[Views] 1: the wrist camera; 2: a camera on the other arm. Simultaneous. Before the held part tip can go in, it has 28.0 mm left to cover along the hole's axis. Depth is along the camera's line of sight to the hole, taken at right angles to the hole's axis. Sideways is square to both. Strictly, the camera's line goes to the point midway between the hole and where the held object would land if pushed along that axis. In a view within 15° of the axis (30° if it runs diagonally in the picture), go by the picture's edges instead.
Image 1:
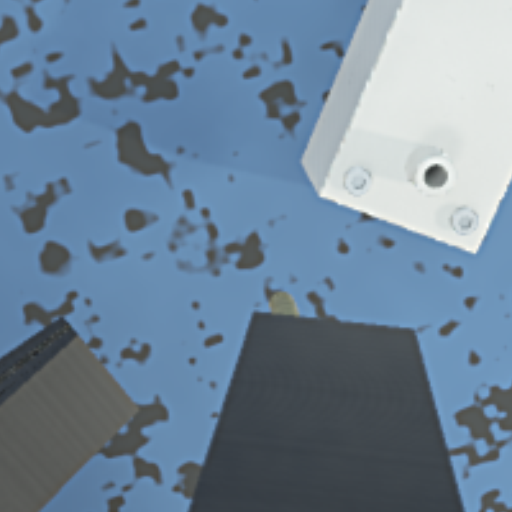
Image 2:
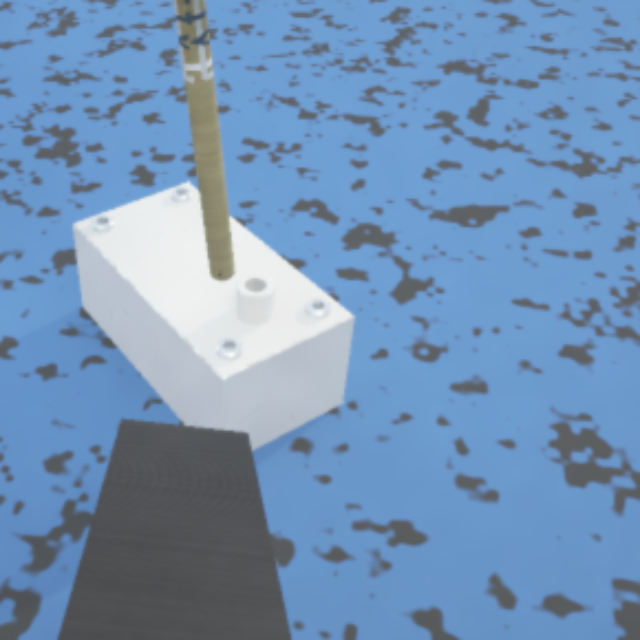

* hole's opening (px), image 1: x=435, y=176
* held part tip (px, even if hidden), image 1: x=281, y=303
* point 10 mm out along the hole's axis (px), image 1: x=449, y=191
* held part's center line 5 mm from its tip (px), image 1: x=284, y=311
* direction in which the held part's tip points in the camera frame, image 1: [-0.11, -0.20, 0.97]
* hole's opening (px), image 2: x=255, y=284
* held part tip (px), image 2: x=223, y=275
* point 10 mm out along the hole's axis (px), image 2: x=257, y=245
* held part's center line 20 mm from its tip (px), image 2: x=209, y=162
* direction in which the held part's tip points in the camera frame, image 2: [0.14, 0.79, 0.60]
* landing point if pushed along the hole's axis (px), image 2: x=221, y=400
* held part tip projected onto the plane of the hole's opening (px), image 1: x=264, y=246
